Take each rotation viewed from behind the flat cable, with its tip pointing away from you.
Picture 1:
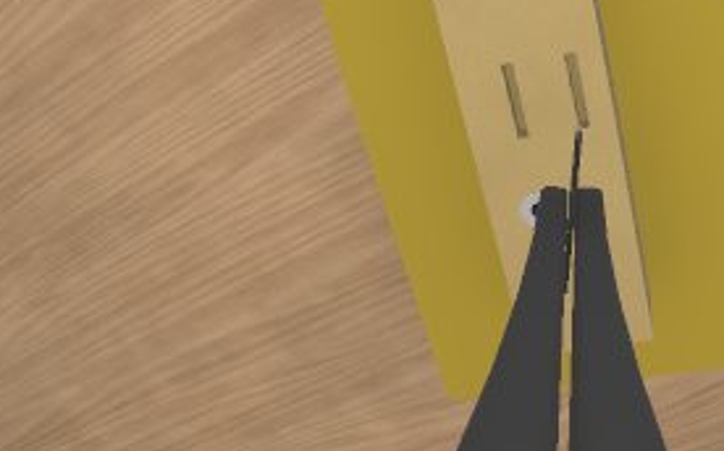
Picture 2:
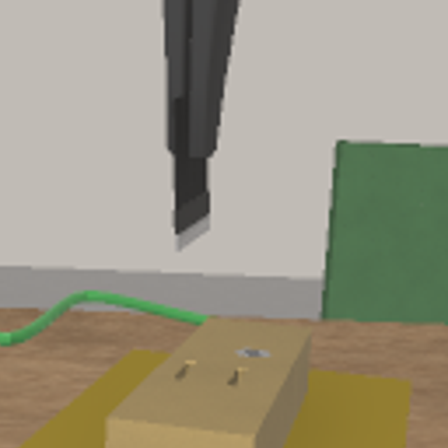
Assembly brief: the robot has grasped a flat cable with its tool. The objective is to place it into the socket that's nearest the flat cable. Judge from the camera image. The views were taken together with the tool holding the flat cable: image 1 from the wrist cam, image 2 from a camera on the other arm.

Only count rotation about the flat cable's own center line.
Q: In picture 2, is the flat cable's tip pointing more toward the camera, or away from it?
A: away

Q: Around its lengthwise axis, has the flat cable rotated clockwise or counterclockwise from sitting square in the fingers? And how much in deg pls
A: clockwise, 4°
